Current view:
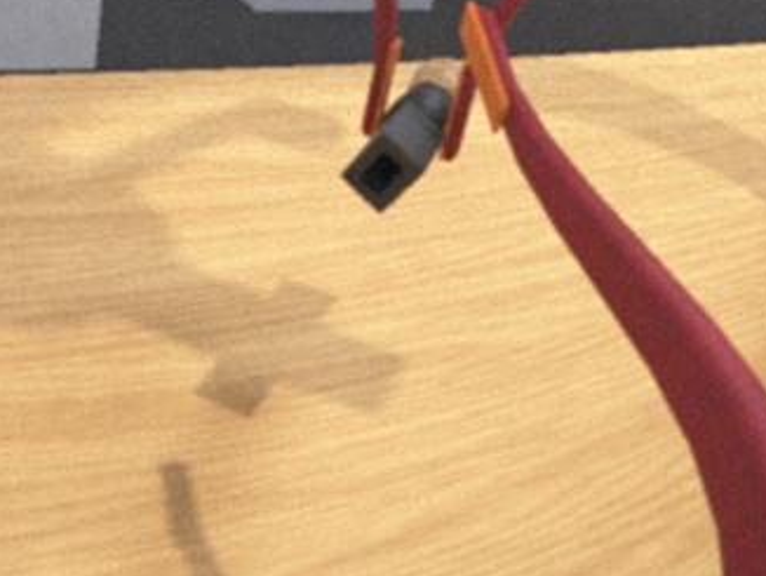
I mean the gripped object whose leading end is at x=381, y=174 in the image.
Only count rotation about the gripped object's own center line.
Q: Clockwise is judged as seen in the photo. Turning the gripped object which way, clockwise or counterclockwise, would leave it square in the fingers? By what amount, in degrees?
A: Counterclockwise, 28.9°

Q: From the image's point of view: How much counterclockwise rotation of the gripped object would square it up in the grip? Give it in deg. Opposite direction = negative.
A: +28.9

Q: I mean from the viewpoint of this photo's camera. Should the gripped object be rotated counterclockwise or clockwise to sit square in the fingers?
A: Counterclockwise

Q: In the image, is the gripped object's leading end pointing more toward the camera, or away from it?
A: Toward

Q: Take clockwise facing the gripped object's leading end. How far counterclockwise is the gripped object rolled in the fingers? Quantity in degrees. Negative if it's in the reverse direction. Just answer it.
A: -28.9
